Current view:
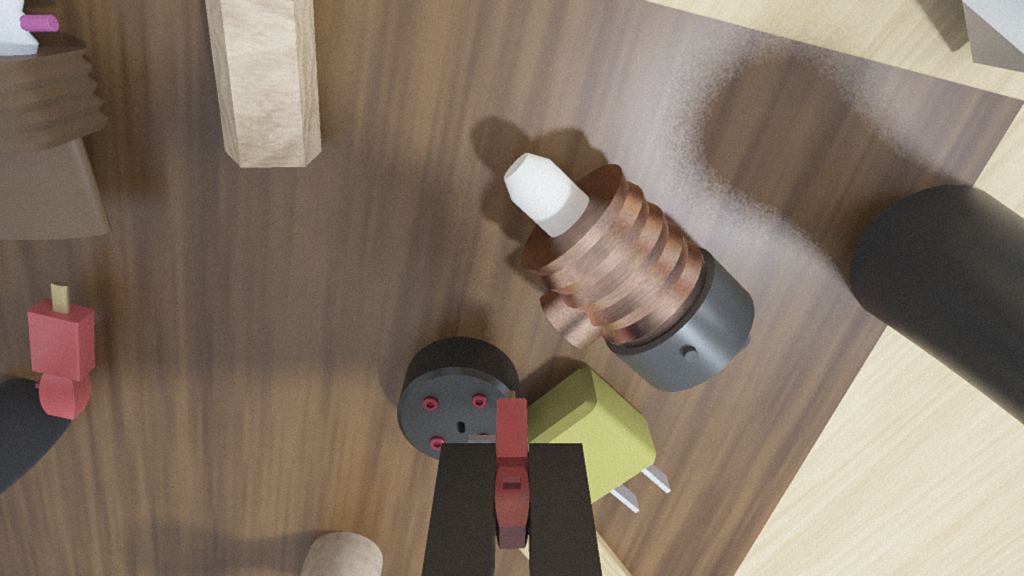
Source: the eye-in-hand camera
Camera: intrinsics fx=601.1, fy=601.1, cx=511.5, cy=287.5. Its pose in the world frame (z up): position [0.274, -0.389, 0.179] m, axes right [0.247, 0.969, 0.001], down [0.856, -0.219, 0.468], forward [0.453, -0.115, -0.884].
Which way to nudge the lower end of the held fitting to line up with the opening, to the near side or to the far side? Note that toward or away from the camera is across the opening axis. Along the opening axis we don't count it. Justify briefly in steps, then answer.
Tip at (511, 396), opening at (460, 427)
Gap along the axis ≈ 4.1 mm
Pushed straight in, it lands at (511, 386)
Its miss has a component of 43.2 px to the near side
Scale that way ≈ 2.79 px/mm
Offset = 43.2 / 2.79 = 15.5 mm
Answer: far side
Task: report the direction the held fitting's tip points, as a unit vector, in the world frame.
[-0.04, 0.01, -1.00]
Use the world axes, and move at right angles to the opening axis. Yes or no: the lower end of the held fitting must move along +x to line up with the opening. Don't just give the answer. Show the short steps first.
Move right ≈ -13.7 mm, along [0.31, 0.95, 0.00]
Move to the far side ≈ 15.5 mm, along [0.95, -0.31, 0.00]
x: -13.7 × 0.31 + 15.5 × 0.95 = 10.5 mm
Answer: yes
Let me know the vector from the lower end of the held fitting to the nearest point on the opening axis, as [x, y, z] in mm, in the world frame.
[10.5, -17.8, 0.0]
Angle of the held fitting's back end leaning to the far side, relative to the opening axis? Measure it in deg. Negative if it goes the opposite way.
2
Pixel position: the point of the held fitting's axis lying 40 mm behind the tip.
(512, 518)
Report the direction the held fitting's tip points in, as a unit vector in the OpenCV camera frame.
[0.00, -0.50, 0.86]
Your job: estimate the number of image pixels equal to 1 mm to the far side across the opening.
2.7
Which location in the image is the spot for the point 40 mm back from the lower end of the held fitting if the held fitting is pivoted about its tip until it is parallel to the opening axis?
(511, 513)
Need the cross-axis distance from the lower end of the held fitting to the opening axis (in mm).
20.7 mm
